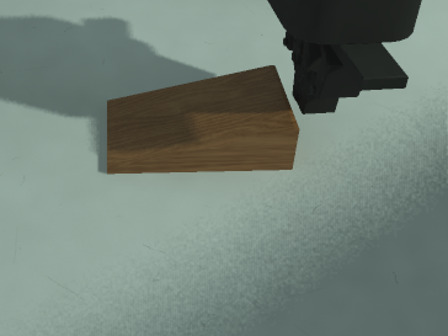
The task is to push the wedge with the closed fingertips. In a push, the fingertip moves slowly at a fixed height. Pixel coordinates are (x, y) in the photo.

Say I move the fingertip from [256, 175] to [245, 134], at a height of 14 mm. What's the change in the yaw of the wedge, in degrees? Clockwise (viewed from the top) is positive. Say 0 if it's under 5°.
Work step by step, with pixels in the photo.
In the photo, it goes mostly up.
The center of mass is at [218, 122]. Projected to the push's height, it's at [219, 113].
The push's line passes right of the center of mass.
Pushing up, right of the center of mass, turns it counterclockwise.
Answer: -13
